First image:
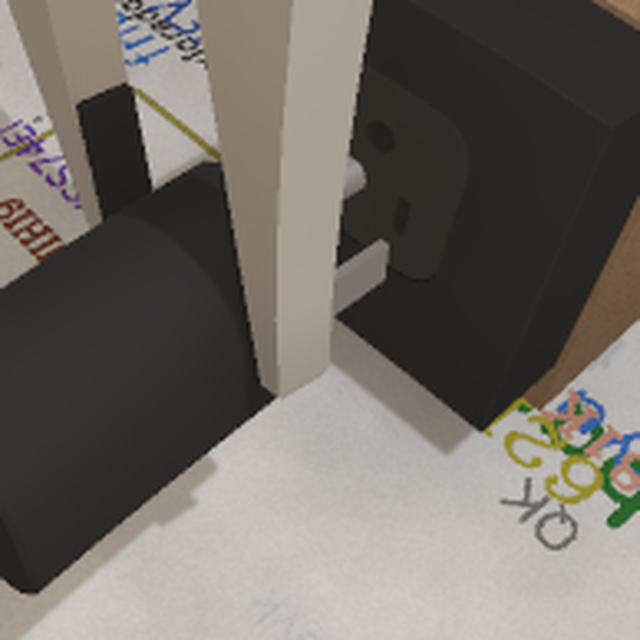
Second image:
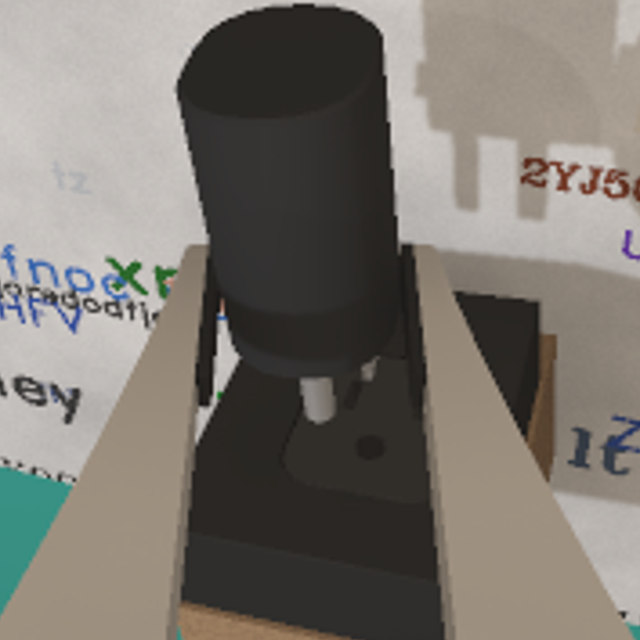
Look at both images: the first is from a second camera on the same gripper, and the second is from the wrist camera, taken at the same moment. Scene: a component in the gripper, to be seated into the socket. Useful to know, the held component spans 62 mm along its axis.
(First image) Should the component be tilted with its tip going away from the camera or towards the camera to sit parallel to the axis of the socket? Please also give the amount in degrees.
1° away
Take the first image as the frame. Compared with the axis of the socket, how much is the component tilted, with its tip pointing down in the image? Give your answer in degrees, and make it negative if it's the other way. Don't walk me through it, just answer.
1
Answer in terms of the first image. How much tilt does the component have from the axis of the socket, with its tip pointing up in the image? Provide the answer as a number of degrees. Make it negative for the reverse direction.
-1
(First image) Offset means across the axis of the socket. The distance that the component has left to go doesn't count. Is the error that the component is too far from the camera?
No
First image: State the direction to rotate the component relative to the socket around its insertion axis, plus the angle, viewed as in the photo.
clockwise, 6°
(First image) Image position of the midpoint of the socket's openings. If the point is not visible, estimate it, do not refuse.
(373, 168)
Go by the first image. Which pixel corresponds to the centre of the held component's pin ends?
(351, 206)
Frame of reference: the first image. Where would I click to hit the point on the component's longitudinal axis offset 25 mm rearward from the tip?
(206, 301)
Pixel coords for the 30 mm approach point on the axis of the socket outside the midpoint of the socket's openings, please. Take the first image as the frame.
(218, 270)
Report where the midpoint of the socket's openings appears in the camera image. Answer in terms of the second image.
(379, 421)
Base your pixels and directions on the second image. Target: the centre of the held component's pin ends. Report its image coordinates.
(328, 386)
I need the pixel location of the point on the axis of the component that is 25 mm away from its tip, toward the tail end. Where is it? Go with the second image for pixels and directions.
(311, 273)
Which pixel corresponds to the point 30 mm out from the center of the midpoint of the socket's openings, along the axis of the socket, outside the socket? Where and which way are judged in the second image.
(362, 293)
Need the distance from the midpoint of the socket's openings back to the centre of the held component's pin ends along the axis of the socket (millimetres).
12.6
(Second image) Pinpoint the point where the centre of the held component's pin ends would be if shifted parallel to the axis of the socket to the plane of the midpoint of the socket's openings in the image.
(336, 436)
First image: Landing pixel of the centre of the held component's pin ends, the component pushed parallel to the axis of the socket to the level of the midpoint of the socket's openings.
(413, 166)
